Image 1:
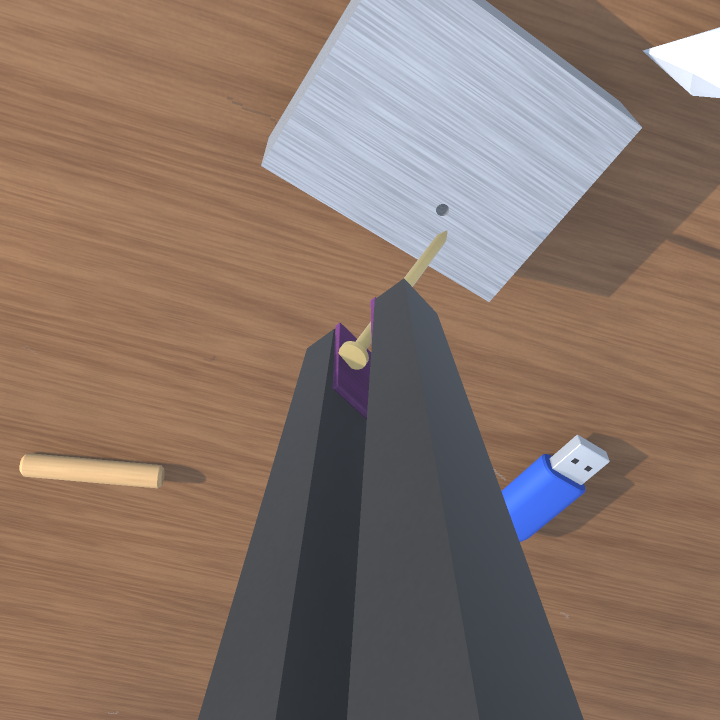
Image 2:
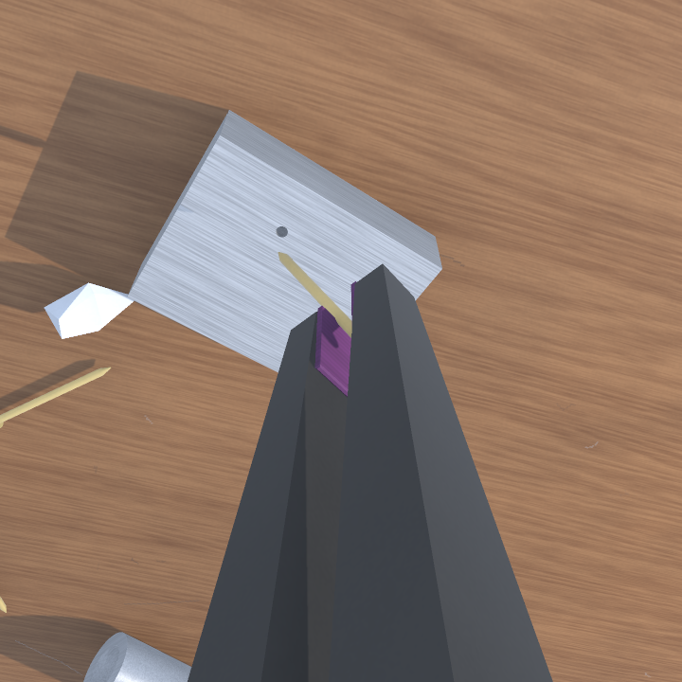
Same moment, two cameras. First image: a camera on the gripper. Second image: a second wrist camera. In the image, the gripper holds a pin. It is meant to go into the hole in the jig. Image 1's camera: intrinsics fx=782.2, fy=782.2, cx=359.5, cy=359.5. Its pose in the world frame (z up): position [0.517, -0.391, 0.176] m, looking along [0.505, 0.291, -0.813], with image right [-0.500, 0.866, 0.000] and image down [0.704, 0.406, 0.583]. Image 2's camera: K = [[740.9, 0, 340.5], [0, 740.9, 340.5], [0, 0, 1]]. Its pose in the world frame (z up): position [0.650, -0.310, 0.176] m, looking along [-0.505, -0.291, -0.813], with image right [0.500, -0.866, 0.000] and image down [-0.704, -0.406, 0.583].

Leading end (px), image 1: [446, 231]
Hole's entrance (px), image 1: [442, 210]
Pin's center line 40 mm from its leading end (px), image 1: [366, 338]
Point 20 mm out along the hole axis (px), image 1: [451, 253]
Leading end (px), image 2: [278, 252]
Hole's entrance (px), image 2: [281, 231]
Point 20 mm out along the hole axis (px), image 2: [275, 274]
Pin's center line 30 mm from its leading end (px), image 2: [333, 310]
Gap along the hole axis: 0.0102 m
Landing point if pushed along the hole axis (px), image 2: [281, 231]
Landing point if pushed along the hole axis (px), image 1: [442, 210]
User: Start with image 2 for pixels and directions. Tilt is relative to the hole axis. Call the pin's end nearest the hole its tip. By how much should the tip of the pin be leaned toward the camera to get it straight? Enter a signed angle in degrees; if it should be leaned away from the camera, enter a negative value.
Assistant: 9°
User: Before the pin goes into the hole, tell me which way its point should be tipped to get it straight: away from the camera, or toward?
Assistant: Toward
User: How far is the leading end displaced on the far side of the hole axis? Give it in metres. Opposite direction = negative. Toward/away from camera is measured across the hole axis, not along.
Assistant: 0.0000
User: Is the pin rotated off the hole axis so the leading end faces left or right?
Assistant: Left
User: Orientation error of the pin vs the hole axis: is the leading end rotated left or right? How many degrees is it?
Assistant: Left, 24 degrees
